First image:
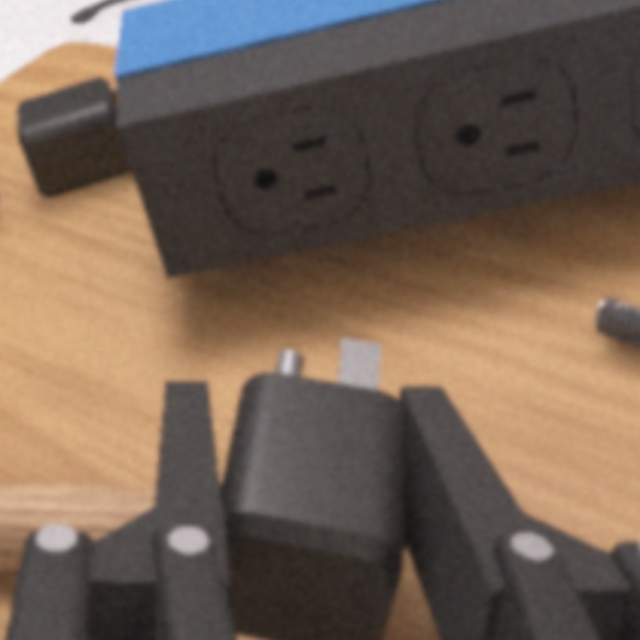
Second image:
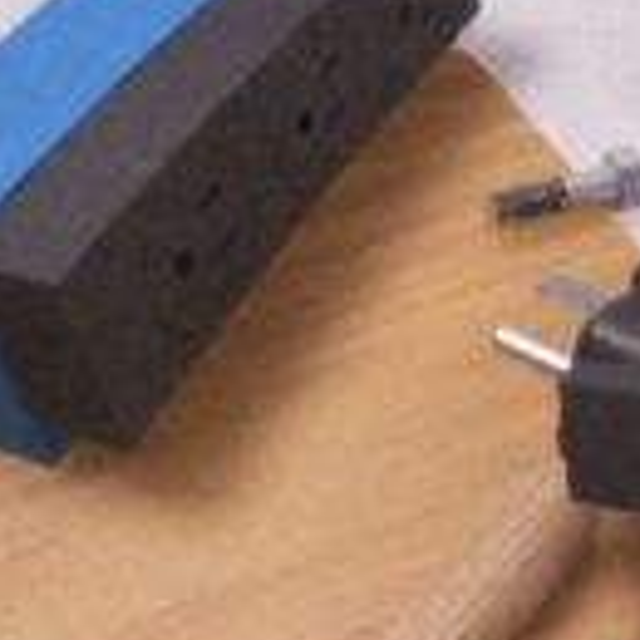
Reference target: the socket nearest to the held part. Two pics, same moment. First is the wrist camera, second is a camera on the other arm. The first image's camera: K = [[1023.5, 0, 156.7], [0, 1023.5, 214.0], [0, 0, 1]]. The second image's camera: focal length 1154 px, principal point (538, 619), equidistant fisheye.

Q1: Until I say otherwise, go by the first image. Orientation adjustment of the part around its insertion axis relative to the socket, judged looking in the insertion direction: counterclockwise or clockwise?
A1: counterclockwise
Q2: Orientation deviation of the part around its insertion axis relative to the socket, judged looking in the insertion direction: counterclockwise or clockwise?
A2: clockwise
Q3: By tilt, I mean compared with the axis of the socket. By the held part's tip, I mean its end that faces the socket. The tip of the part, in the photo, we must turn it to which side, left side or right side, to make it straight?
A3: left
